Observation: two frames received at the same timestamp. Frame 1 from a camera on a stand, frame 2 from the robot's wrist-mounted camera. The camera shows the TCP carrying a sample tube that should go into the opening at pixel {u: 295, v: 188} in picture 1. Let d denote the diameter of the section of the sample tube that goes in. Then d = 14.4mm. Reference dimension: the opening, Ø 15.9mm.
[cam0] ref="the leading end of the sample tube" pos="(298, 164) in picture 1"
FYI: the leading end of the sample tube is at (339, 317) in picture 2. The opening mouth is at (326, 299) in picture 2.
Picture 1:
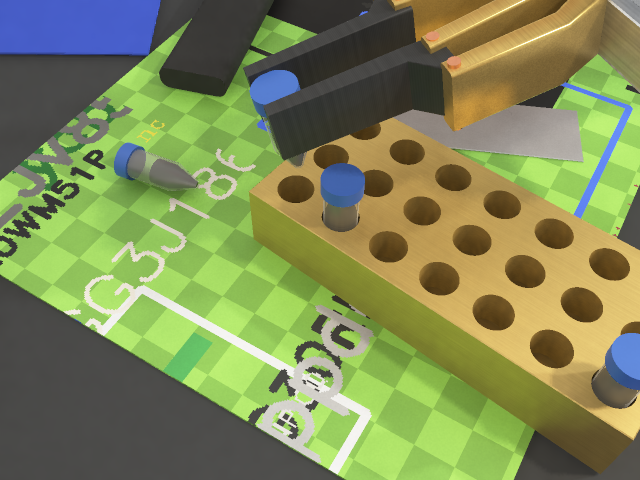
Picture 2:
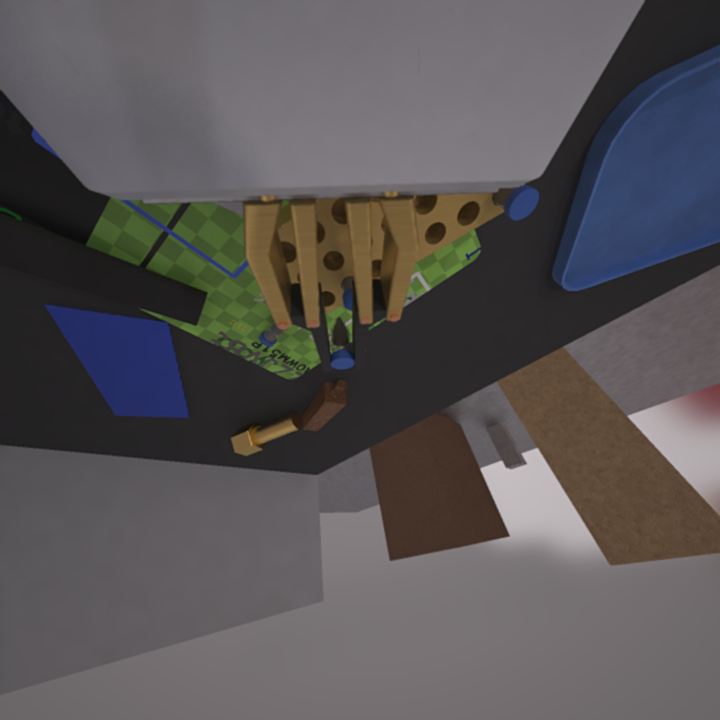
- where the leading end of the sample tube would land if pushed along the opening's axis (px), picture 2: (336, 299)
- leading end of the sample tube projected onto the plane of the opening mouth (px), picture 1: (299, 203)
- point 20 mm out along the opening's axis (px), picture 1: (295, 156)
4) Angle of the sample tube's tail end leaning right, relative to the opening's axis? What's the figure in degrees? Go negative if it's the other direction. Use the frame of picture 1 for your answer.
-11
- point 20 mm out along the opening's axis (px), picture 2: (327, 314)
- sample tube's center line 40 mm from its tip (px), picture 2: (342, 362)
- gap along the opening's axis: 23.8 mm
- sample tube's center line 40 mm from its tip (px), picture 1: (274, 89)
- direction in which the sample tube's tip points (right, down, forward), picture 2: [-0.11, -0.87, 0.47]
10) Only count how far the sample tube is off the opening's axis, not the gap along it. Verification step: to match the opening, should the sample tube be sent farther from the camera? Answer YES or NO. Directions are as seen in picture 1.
YES
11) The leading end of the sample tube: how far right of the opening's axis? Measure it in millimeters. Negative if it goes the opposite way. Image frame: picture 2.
8.4
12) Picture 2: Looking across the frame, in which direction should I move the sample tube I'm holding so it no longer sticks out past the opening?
To the left.
